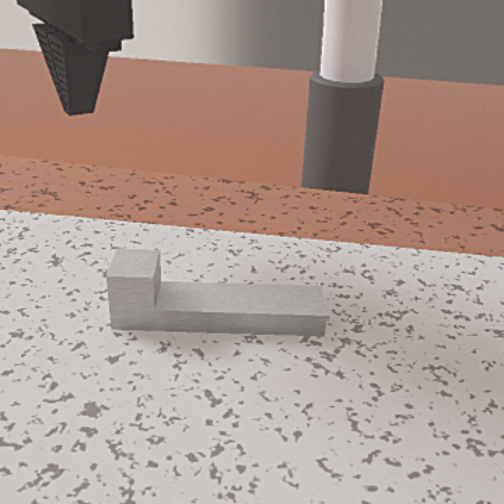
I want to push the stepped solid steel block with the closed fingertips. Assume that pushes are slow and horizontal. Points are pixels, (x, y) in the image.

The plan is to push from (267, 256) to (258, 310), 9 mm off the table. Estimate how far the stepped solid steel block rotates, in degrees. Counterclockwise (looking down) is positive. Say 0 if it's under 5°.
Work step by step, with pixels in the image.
In the image, it goes mostly down.
The center of mass is at (199, 300).
The push's line passes right of the center of mass.
Pushing down, right of the center of mass, turns it clockwise.
Answer: -27
